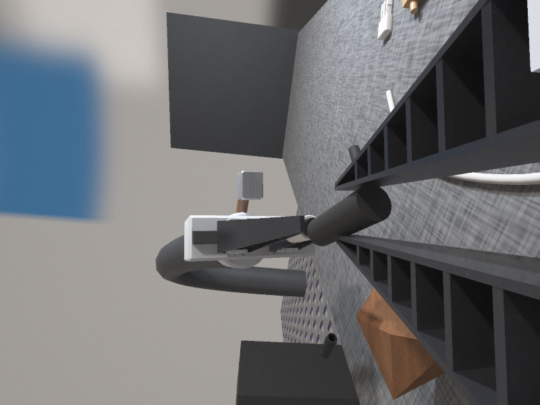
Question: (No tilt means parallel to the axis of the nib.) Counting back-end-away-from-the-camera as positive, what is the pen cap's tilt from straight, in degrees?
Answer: 8 degrees
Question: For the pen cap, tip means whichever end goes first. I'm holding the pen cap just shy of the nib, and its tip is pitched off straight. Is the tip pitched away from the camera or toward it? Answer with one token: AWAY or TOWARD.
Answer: TOWARD
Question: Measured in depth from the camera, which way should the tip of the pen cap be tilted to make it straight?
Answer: Away from the camera
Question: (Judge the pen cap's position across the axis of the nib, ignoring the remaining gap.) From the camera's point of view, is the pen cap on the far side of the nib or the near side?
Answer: The near side
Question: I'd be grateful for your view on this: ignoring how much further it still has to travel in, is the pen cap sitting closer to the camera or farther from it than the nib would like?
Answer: closer
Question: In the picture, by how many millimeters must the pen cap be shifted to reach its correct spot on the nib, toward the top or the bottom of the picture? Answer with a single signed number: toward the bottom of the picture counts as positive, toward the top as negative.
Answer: -4.5 mm
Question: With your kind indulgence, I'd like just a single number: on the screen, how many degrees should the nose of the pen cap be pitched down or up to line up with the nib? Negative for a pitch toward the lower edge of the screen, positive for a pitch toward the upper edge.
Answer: +7°
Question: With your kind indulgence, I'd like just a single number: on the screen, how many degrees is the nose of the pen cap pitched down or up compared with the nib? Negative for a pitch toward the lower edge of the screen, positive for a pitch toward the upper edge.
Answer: -7°
